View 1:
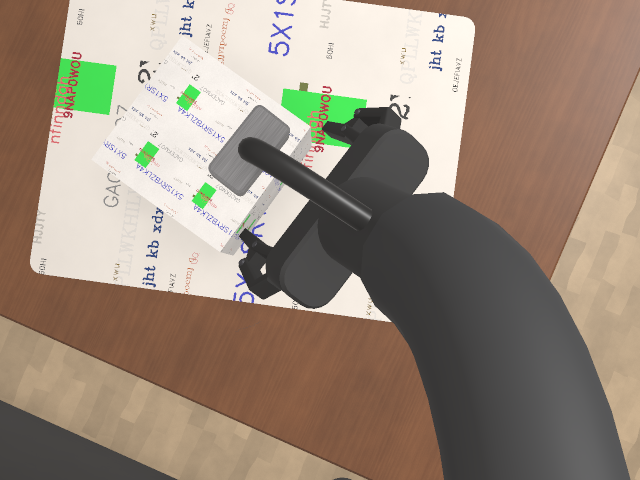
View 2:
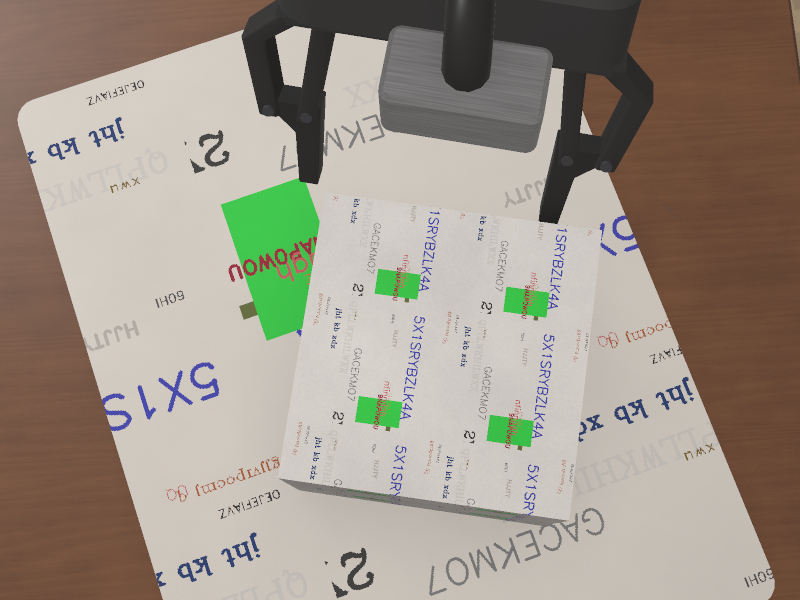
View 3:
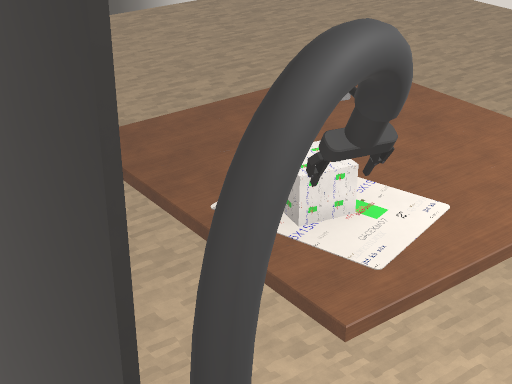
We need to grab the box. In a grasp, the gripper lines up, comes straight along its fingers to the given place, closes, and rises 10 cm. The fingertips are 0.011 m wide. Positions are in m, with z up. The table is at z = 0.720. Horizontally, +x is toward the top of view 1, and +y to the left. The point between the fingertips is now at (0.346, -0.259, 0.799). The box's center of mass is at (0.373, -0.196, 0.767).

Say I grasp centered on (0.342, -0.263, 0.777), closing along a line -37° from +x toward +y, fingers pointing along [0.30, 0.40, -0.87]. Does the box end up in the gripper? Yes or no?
No
